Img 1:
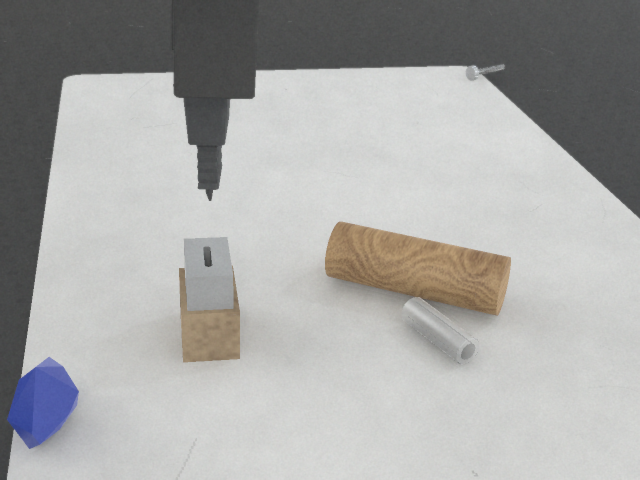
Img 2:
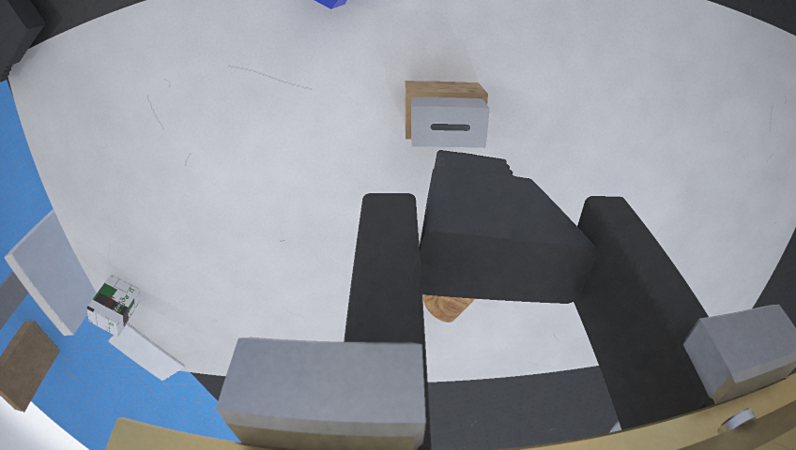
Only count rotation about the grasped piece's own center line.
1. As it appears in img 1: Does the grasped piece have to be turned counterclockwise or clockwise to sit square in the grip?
Counterclockwise
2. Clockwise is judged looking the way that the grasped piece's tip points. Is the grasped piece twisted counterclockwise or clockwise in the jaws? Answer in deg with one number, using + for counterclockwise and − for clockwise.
-7
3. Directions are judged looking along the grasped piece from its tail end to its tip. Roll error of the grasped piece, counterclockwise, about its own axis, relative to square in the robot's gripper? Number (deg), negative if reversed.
-7
